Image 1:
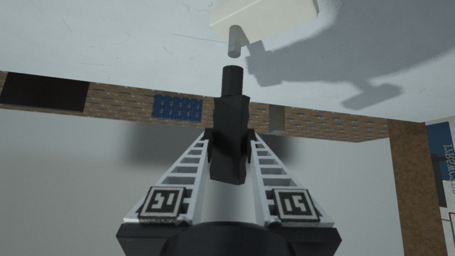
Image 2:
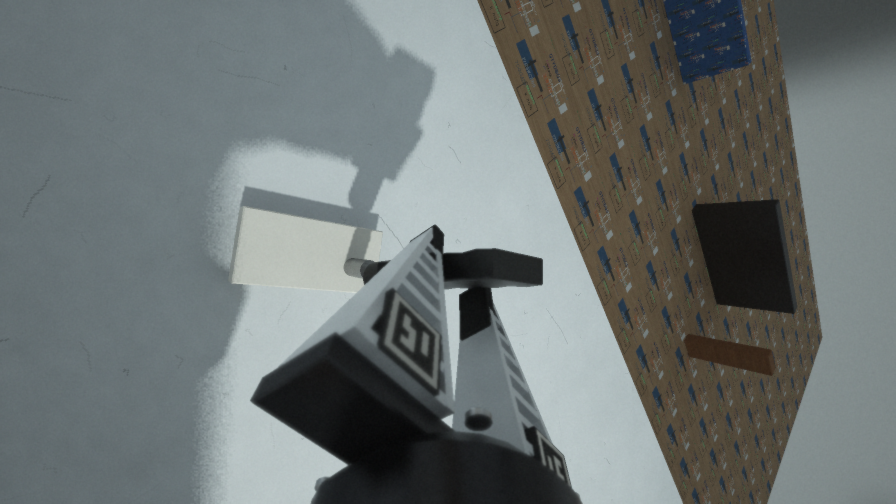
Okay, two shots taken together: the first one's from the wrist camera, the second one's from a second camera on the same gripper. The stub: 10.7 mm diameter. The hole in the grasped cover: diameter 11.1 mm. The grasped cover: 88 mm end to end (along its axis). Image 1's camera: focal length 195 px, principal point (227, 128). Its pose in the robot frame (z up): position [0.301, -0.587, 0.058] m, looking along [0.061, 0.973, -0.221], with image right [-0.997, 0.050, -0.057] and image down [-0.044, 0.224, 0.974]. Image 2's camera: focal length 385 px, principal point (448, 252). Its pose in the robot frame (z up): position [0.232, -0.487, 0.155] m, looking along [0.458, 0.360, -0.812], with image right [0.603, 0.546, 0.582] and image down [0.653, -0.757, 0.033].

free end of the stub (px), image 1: (234, 54)
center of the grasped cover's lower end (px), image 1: (233, 68)
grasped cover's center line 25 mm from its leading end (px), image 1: (231, 100)
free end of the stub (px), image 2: (369, 270)
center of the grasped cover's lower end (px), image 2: (377, 278)
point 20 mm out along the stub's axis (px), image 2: (386, 273)
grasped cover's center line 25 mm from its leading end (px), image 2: (407, 276)
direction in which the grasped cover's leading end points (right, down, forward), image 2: [-0.67, 0.09, 0.73]
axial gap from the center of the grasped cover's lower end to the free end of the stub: 15.4 mm
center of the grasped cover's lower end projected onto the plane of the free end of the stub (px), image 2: (364, 275)
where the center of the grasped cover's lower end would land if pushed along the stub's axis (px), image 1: (234, 51)

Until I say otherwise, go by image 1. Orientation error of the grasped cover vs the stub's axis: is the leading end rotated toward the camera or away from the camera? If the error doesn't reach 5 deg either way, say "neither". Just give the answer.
toward

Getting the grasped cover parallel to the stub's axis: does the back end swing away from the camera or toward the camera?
toward

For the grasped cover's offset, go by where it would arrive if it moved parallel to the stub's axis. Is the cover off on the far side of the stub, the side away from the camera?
No

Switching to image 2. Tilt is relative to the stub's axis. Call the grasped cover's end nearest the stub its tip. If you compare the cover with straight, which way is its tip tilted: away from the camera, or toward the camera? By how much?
Toward the camera, 5 degrees

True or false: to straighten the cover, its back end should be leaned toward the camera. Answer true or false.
true
